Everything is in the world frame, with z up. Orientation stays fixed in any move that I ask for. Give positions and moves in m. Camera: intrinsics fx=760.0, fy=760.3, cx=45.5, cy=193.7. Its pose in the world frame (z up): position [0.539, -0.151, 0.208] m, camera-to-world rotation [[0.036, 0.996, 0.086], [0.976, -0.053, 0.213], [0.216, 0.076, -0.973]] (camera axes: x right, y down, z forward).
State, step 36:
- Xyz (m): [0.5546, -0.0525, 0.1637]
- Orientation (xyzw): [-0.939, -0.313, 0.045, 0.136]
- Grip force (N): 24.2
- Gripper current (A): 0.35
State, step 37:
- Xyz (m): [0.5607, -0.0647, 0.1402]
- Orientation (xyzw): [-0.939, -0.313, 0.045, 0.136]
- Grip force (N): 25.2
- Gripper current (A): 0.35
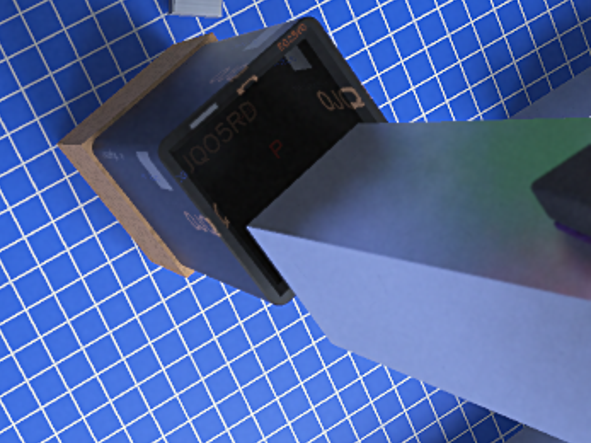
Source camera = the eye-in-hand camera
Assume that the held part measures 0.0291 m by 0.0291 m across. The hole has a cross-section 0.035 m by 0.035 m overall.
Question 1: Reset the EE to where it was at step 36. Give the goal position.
[0.5546, -0.0525, 0.1637]

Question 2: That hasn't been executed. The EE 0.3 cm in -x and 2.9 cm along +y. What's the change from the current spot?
[-0.0030, 0.0290, 0.0000]

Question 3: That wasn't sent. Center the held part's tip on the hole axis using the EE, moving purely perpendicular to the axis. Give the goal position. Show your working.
Now at [0.5607, -0.0647, 0.1402]
Move by [-0.0130, -0.0033, 0.0000]
x: 0.5607 - 0.0130 = 0.5477
y: -0.0647 - 0.0033 = -0.0680
z: 0.1402 + 0.0000 = 0.1402
Answer: [0.5477, -0.0680, 0.1402]
